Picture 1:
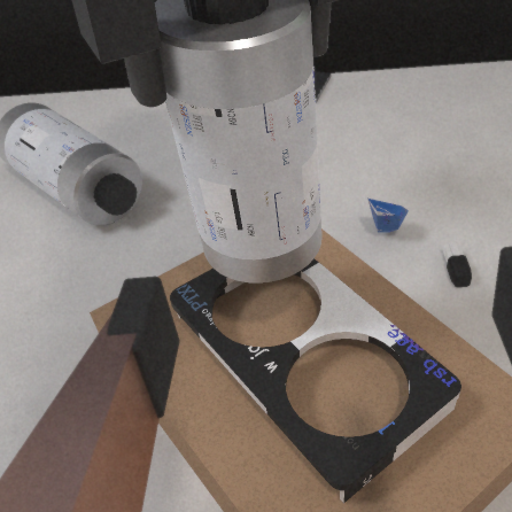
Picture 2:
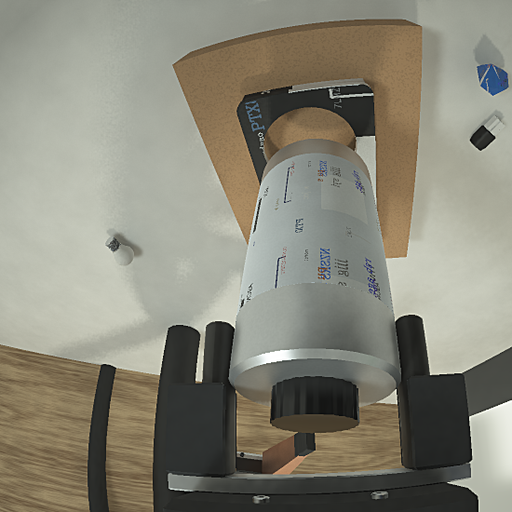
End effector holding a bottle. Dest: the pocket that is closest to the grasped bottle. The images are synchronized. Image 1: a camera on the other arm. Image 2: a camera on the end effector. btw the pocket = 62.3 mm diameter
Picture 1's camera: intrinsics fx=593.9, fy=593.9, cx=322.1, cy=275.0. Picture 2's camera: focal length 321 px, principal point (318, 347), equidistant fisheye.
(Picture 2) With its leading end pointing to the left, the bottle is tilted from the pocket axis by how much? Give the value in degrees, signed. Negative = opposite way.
-2
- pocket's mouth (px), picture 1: (266, 302)
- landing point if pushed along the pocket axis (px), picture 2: (314, 147)
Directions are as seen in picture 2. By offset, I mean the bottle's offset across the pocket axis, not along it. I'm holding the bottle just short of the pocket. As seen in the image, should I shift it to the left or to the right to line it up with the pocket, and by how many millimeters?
To the left, 2.7 mm
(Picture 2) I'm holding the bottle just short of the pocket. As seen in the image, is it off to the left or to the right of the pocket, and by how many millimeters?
To the right, 2.7 mm
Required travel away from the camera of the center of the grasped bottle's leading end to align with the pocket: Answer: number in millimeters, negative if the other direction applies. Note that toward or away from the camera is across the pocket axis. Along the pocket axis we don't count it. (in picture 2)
0.8
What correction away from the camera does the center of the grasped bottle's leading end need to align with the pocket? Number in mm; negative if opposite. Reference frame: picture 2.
0.8
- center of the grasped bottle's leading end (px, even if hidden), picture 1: (263, 241)
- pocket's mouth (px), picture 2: (310, 148)
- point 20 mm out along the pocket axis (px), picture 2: (310, 163)
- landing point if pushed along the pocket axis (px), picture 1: (269, 299)
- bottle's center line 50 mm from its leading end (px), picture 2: (315, 244)
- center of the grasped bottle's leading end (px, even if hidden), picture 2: (316, 183)
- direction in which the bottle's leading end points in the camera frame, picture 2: [0.00, -0.90, 0.44]
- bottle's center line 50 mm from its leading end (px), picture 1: (251, 161)
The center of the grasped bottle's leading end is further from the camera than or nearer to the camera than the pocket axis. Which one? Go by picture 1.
further
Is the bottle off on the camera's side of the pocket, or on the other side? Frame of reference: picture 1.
the other side
